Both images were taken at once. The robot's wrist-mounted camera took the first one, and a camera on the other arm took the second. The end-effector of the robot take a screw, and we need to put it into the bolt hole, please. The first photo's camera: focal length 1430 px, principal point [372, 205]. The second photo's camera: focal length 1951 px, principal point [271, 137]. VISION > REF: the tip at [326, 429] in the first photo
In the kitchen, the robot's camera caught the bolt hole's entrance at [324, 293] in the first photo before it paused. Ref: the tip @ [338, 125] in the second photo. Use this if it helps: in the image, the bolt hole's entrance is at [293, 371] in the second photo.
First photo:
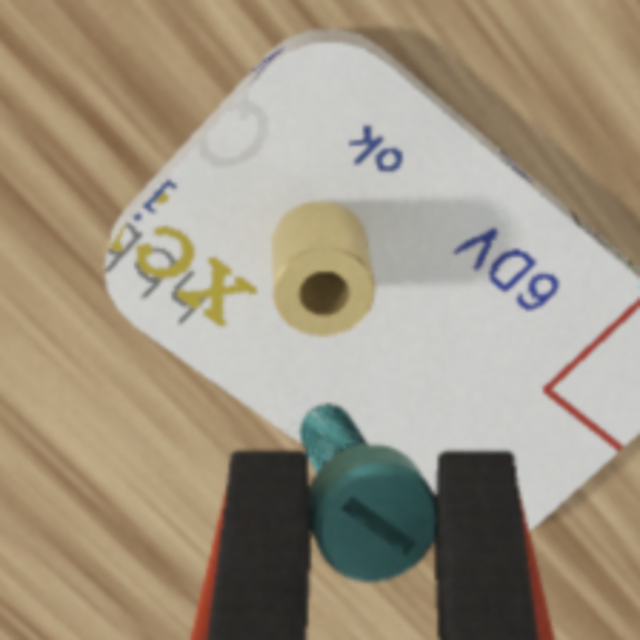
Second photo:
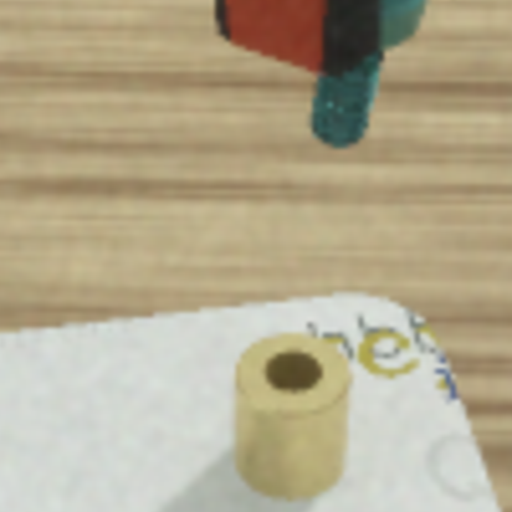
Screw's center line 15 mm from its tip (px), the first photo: [357, 486]
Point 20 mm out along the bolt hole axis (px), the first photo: [333, 376]
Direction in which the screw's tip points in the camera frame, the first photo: [-0.23, -0.21, 0.95]
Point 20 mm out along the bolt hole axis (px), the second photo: [297, 237]
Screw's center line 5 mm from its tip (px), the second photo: [344, 94]
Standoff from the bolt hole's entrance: 36 mm
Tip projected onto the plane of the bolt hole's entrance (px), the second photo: [325, 377]
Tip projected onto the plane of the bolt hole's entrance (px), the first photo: [312, 270]
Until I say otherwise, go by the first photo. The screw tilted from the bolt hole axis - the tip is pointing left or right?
Left
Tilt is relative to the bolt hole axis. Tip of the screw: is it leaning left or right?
Left.
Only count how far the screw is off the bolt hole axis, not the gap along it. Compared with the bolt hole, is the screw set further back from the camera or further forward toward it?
Further forward
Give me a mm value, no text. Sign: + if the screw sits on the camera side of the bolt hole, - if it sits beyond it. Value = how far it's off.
3
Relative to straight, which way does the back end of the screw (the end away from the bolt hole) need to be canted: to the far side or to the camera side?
Far side
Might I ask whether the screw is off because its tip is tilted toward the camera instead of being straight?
No
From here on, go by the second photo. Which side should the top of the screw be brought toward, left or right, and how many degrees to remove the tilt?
Left, 5°
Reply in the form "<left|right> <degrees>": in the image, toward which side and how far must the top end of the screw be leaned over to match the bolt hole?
left 5
